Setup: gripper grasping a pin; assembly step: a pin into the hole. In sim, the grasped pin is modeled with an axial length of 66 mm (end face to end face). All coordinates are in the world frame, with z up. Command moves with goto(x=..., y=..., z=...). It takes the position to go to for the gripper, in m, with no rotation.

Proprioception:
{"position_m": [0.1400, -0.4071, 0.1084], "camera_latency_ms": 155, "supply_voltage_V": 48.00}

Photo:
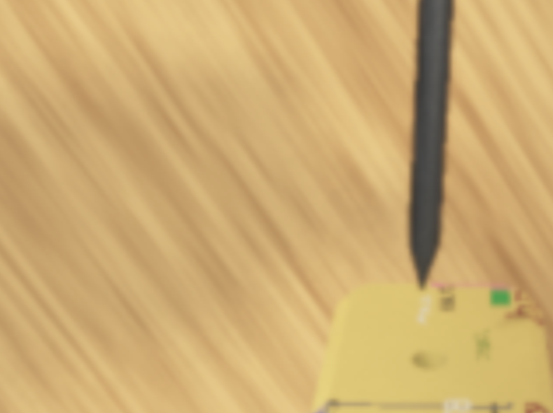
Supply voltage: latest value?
48.00 V
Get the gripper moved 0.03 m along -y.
goto(x=0.1400, y=-0.4371, z=0.1084)
